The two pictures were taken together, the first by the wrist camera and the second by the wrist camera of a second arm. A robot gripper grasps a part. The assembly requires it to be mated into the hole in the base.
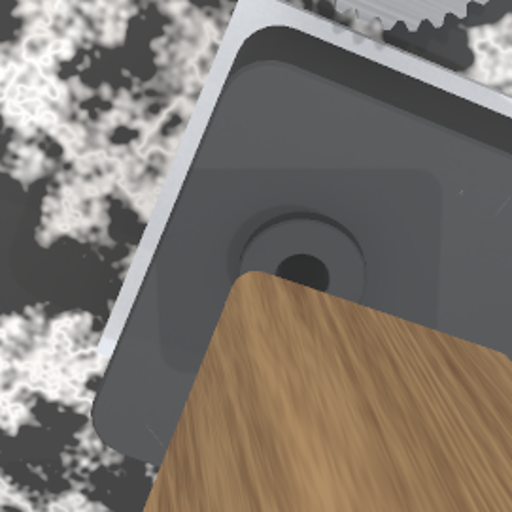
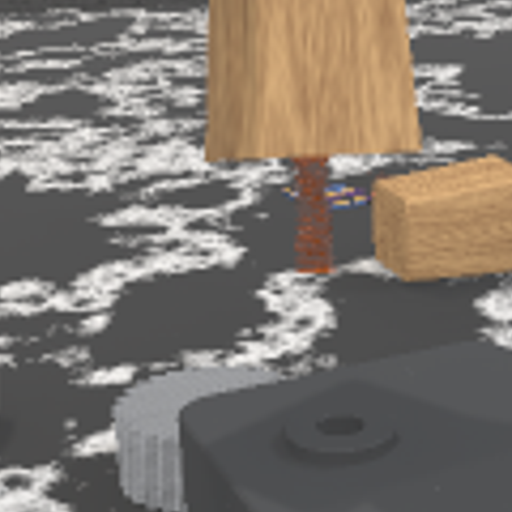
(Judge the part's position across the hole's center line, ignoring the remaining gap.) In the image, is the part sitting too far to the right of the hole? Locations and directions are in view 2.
No
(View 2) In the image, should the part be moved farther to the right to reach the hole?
Yes
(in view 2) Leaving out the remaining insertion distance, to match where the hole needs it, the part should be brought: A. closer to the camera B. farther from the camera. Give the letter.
A
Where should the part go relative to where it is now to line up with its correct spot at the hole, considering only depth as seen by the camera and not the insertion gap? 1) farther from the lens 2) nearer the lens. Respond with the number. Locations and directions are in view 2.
2
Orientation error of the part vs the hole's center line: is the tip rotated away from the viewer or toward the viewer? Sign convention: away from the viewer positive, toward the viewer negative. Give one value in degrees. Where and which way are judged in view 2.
-15
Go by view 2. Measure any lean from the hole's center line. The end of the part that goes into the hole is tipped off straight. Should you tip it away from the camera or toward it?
away
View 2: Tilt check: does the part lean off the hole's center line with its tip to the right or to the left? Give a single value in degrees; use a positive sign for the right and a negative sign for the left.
0
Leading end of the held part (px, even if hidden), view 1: [295, 367]
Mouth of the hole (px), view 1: [301, 279]
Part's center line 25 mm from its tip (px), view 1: [334, 475]
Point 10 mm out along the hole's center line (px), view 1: [300, 311]
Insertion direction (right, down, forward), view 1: [0.00, -0.24, 0.97]
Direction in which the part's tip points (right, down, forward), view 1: [-0.18, -0.05, 0.98]
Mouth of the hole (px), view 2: [340, 424]
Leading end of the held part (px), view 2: [316, 271]
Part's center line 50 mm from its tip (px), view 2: [303, 9]
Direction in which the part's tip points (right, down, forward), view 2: [0.05, 1.00, 0.03]
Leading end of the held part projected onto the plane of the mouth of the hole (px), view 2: [323, 419]
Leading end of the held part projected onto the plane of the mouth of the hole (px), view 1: [300, 256]
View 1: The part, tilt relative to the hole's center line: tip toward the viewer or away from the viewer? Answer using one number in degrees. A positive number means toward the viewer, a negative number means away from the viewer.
-11
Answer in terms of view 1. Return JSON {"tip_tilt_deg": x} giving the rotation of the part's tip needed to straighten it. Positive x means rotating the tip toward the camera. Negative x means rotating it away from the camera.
{"tip_tilt_deg": 11}
